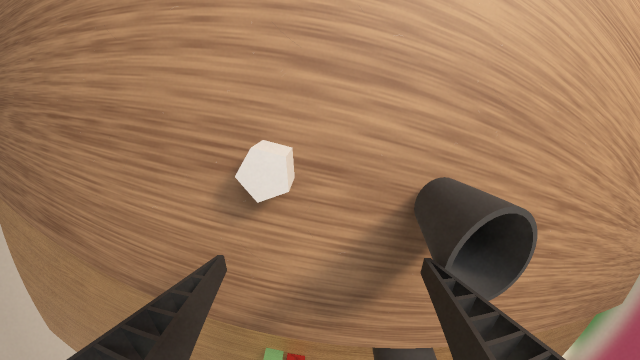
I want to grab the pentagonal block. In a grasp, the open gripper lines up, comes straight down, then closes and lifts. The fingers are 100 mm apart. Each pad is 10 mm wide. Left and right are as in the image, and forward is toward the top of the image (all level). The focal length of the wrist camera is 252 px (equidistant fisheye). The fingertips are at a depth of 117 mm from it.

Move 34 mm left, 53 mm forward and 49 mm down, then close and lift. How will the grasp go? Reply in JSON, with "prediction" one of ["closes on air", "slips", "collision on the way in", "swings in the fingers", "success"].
{"prediction": "slips"}
